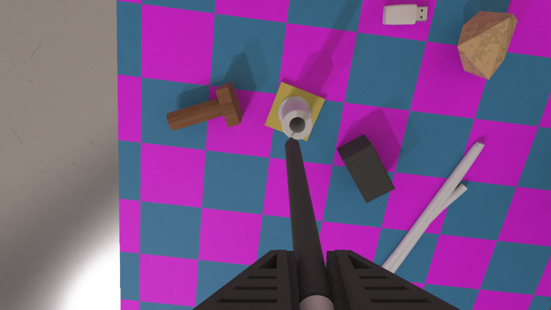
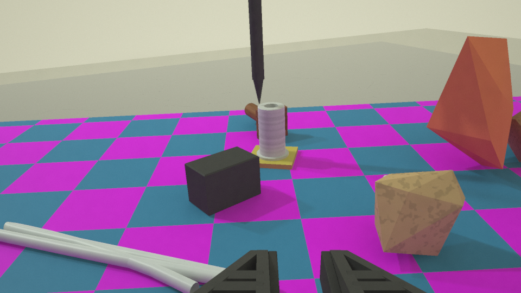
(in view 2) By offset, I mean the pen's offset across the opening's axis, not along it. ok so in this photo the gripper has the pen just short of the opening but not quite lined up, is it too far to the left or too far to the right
too far to the left
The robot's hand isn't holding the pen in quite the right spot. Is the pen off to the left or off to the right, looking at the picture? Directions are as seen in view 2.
It's off to the left.
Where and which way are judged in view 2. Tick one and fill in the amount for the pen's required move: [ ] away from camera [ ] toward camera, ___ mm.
Toward camera, 2.4 mm
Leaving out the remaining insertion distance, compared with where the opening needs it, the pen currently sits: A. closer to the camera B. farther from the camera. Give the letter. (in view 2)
B
